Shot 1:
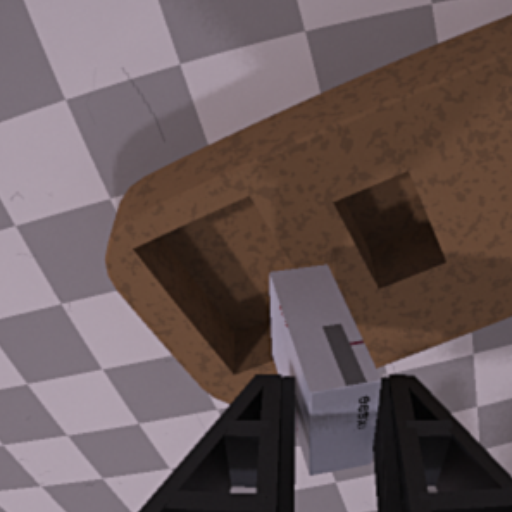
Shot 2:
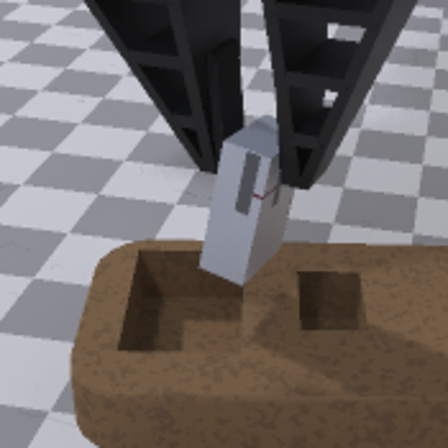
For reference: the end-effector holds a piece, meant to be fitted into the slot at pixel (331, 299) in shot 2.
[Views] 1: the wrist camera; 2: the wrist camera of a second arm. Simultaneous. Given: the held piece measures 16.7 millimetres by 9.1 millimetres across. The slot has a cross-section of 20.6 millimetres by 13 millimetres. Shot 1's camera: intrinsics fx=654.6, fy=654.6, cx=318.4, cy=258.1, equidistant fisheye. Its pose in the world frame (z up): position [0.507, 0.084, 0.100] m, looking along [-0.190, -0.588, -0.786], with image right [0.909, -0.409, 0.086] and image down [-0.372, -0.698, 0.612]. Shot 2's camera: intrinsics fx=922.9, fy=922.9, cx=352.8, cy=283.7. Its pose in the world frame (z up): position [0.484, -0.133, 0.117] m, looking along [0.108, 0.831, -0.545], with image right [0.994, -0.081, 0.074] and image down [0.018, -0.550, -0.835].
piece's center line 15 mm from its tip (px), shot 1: (322, 373)
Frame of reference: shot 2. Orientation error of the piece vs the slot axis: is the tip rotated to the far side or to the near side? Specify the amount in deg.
0.1° to the near side
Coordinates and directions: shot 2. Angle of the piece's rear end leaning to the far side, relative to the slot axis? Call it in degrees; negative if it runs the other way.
+0.1
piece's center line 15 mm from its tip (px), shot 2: (255, 190)
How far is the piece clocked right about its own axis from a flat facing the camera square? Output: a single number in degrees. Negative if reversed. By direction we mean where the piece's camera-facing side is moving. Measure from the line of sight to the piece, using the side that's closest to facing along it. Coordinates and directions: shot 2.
-20.3
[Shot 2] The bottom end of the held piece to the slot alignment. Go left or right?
right
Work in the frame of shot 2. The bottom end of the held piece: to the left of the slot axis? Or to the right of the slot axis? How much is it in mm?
18 mm left
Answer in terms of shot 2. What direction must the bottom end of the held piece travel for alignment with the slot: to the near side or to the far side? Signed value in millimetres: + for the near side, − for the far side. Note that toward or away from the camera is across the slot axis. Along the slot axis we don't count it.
-1
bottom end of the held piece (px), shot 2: (240, 258)
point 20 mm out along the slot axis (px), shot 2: (338, 211)
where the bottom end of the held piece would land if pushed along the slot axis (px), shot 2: (240, 298)
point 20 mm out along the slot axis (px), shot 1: (417, 315)
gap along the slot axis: 9 mm
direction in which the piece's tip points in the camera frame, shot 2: [-0.25, 0.82, 0.52]
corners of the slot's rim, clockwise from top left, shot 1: (332, 202), (408, 170), (446, 262), (378, 289)
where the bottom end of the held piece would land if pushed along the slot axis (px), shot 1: (295, 274)
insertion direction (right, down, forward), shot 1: [-0.09, -0.61, 0.79]
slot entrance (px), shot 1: (392, 233)
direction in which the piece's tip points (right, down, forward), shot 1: [-0.25, -0.54, 0.80]
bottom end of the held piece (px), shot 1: (298, 310)
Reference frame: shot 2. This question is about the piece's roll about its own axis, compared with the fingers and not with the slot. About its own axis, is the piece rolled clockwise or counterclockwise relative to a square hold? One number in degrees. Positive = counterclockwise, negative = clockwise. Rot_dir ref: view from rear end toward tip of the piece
+0.7
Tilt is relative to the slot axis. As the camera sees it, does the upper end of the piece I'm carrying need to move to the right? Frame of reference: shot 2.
No
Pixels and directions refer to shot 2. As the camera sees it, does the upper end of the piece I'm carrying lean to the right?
Yes
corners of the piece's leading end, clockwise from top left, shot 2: (198, 267), (239, 233), (279, 250), (242, 286)
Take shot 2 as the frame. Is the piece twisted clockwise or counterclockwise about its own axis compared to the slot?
clockwise
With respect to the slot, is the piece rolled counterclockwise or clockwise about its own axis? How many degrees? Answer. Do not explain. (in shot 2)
25.6° clockwise
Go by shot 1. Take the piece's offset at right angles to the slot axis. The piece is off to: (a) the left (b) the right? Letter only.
a
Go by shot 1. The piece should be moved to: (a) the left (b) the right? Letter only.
b
